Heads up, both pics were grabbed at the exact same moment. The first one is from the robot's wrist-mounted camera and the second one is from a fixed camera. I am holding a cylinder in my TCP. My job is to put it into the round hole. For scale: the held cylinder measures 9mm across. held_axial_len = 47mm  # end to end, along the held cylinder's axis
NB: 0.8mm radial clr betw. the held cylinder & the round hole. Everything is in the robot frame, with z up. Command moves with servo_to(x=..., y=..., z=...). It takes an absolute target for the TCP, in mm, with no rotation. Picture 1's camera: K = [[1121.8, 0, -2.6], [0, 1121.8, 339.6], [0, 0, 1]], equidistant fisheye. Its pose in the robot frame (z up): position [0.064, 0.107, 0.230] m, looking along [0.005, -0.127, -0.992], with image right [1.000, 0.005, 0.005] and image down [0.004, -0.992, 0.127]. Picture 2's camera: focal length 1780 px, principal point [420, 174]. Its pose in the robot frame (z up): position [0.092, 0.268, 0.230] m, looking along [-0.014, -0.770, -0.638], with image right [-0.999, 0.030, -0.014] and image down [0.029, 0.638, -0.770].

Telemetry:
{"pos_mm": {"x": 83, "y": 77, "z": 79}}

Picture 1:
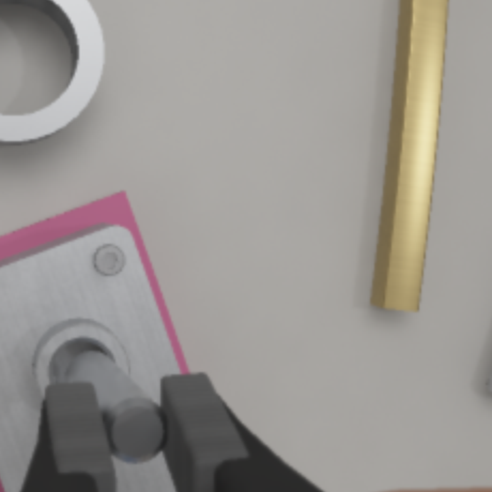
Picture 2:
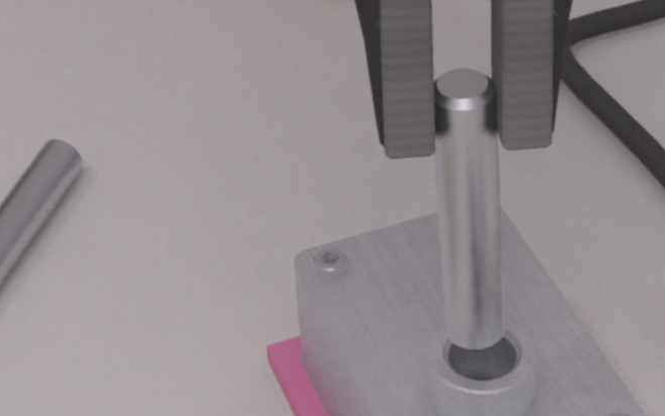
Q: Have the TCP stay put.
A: servo_to(x=83, y=77, z=79)
